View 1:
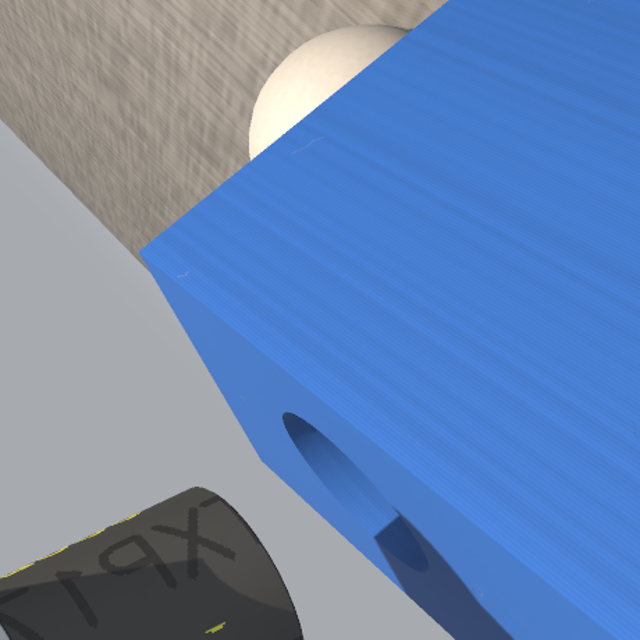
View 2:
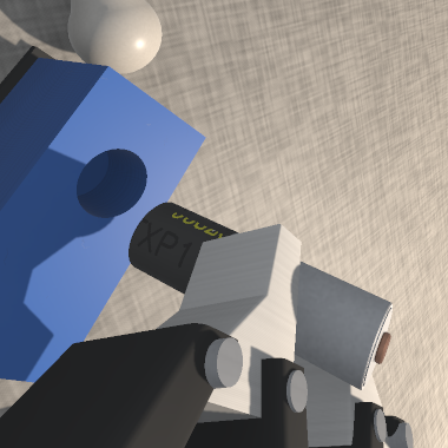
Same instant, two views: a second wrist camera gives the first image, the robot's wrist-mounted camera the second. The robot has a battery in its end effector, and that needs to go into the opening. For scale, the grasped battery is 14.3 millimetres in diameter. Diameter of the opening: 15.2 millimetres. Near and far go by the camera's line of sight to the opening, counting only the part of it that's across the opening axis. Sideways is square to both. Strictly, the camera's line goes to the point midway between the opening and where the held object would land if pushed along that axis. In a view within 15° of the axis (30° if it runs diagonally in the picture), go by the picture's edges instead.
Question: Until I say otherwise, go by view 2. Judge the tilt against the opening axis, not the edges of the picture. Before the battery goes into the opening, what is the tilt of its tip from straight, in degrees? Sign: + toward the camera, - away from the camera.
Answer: +19.9°
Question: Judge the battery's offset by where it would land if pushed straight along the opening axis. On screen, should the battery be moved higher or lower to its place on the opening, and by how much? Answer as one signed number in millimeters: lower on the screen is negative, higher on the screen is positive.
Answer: +5 mm
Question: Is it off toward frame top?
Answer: No
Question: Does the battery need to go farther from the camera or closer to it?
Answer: Closer to the camera, by 8 mm.
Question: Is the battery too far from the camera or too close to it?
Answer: Too far from the camera, by 8 mm.
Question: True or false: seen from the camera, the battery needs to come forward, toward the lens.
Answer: True
